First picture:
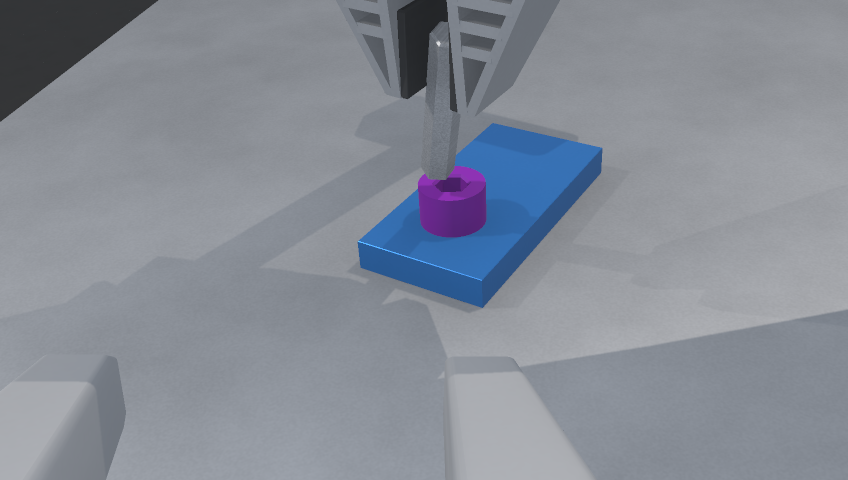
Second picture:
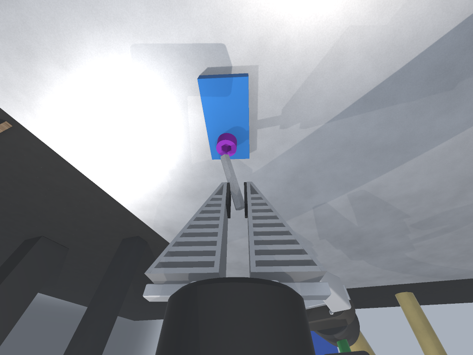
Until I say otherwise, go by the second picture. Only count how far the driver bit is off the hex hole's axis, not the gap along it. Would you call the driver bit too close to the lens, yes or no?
No
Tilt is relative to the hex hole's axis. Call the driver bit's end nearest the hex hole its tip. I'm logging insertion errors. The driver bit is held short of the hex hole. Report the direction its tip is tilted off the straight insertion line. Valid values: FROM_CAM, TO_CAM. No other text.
TO_CAM
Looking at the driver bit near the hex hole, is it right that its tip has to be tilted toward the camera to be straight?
No
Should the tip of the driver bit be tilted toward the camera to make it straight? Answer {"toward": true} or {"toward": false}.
{"toward": false}
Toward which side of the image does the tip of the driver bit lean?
Left
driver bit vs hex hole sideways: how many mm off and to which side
0.6 mm, left
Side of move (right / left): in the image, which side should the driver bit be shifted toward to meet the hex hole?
Right
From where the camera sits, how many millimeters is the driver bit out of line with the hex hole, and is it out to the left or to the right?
0.6 mm, to the left
